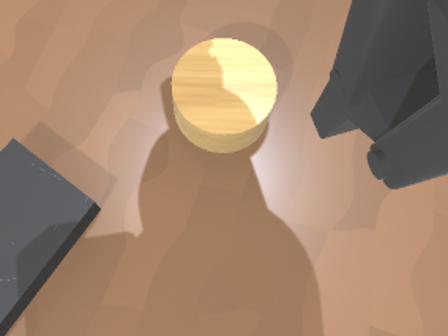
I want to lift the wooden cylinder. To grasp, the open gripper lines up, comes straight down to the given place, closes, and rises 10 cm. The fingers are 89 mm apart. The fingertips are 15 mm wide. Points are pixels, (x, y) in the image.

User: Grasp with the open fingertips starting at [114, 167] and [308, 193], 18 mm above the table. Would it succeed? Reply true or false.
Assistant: false
